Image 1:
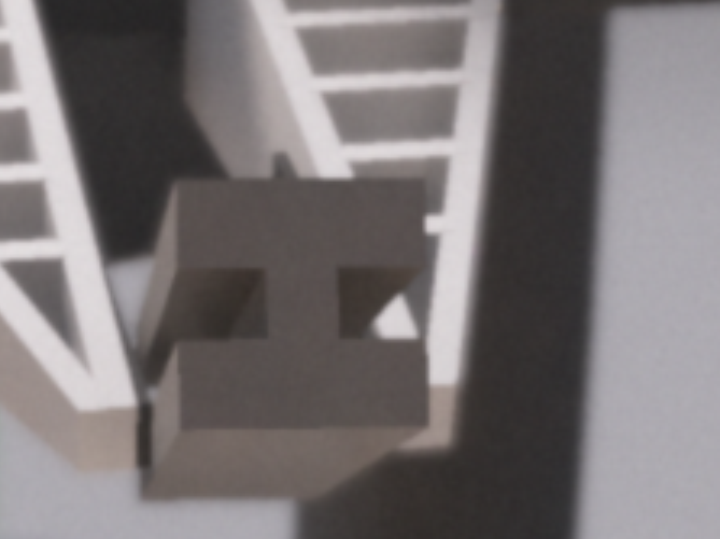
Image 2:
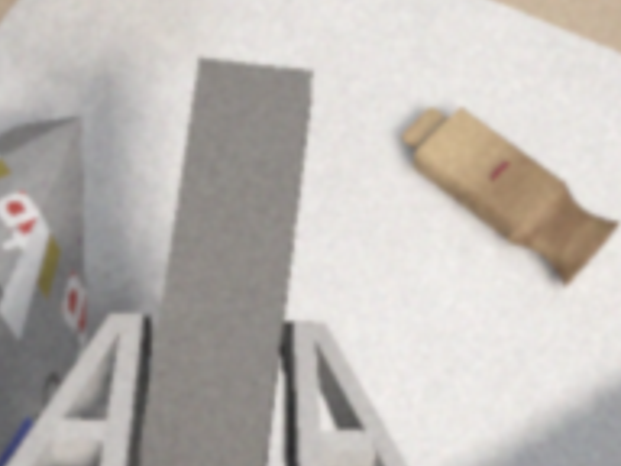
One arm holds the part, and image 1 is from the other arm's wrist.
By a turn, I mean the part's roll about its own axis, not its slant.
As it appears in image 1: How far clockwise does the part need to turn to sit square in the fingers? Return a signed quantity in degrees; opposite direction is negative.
-4

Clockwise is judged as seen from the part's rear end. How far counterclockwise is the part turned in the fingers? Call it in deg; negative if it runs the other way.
4
